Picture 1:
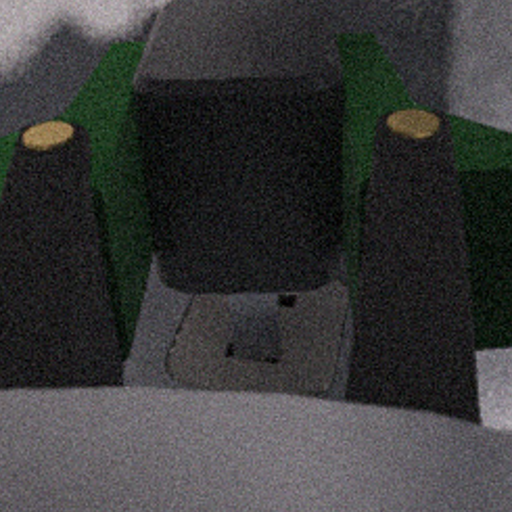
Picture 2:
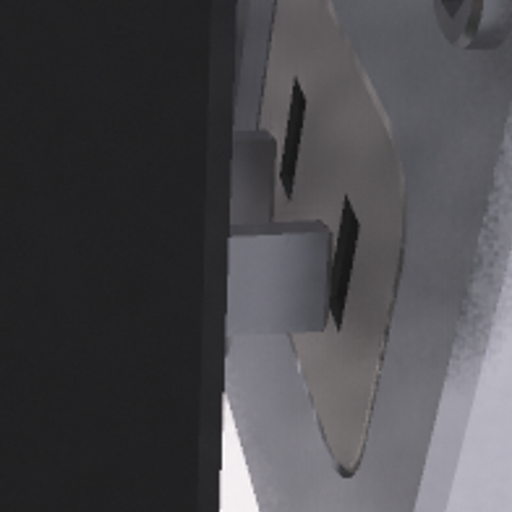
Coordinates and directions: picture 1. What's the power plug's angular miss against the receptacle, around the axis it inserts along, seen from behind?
11 degrees counterclockwise
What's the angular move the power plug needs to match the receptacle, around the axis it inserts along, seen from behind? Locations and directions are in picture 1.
11 degrees clockwise
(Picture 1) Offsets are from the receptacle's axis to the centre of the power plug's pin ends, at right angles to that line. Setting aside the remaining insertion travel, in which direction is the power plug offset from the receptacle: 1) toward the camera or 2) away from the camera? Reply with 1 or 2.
1
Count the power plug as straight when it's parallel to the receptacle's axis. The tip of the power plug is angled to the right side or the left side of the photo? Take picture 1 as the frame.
It is angled to the right side.
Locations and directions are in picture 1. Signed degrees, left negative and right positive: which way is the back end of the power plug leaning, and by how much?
-2°
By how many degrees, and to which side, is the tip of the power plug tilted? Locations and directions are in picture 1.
2° to the right
